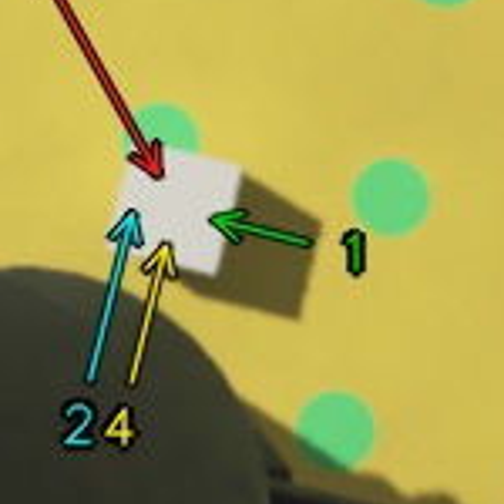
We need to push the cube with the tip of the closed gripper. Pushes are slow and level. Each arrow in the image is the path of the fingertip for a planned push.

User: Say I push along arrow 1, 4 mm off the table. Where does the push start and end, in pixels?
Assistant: From (308, 242) to (214, 219)

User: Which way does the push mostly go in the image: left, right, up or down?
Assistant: left

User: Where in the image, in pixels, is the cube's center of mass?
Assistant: (178, 207)

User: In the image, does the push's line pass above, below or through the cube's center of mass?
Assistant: Through it

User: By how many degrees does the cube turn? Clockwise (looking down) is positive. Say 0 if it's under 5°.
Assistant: 0
